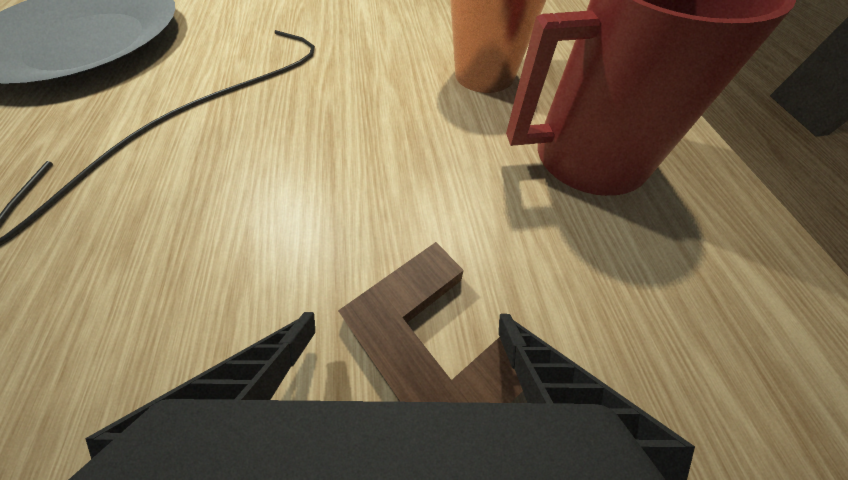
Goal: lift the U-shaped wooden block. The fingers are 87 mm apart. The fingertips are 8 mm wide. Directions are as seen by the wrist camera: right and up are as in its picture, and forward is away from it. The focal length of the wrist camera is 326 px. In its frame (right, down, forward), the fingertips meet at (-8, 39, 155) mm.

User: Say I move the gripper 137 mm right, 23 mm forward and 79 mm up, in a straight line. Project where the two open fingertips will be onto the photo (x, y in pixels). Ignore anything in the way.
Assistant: (581, 166) and (742, 167)

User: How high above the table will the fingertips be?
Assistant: 38 mm

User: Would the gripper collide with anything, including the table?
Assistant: No

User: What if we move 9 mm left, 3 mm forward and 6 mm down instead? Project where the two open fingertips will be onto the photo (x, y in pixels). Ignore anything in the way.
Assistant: (298, 331) and (477, 333)

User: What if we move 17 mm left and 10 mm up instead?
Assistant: (280, 301) and (463, 302)

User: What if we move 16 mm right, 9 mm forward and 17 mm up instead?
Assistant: (352, 284) and (526, 285)

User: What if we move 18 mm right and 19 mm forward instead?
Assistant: (360, 313) and (523, 314)
